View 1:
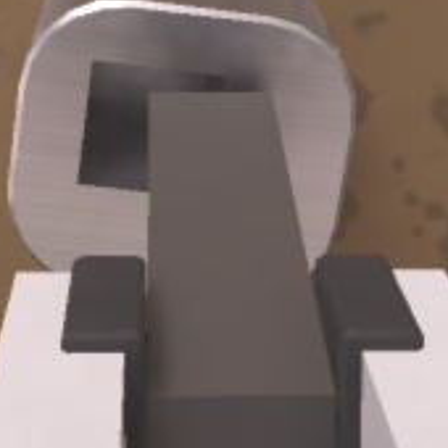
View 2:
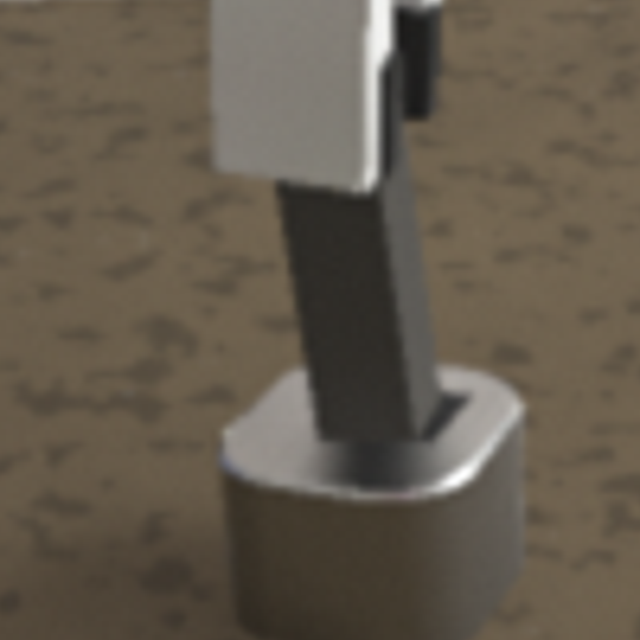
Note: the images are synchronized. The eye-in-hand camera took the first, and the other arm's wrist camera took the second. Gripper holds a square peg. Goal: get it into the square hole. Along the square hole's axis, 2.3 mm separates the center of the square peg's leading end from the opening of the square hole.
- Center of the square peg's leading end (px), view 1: (210, 147)
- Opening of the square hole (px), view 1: (150, 130)
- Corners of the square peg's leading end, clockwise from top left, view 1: (149, 92), (271, 91), (269, 200), (150, 201)
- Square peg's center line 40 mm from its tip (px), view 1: (230, 369)
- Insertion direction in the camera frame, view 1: [0.00, -0.20, 0.98]
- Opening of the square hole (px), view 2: (402, 411)
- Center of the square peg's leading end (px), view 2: (380, 417)
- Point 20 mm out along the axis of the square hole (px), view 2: (395, 276)
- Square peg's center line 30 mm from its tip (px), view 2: (348, 207)
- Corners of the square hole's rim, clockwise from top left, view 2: (373, 380), (474, 395), (433, 443), (328, 428)
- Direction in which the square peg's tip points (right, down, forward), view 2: [0.10, 0.88, 0.47]
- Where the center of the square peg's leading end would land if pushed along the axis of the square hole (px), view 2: (381, 433)
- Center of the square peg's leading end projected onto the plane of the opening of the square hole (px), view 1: (209, 139)

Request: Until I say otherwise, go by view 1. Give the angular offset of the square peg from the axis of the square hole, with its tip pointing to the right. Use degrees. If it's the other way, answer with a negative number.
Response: 0

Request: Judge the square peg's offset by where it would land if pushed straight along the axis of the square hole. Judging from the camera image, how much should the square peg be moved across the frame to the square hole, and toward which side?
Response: 6.7 mm toward the left

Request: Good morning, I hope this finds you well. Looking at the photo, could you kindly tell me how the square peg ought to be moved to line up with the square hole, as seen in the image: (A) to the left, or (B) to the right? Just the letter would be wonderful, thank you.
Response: A

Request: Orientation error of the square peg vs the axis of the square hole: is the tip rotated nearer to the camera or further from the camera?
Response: Nearer

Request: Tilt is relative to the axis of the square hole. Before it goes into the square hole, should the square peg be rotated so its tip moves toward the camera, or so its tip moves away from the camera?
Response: It should be rotated so its tip moves away from the camera.

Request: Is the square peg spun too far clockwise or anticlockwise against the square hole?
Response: anticlockwise

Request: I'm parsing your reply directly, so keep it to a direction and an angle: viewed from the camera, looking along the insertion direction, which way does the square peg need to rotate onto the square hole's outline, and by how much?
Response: clockwise 8°

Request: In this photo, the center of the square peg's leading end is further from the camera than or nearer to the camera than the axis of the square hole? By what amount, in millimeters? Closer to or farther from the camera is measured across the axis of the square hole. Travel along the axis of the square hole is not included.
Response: Further, 1.5 mm

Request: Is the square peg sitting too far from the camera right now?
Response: Yes

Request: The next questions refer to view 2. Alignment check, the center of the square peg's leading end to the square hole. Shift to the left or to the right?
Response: Right

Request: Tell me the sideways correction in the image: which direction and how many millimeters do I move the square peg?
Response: Right, 3.0 mm
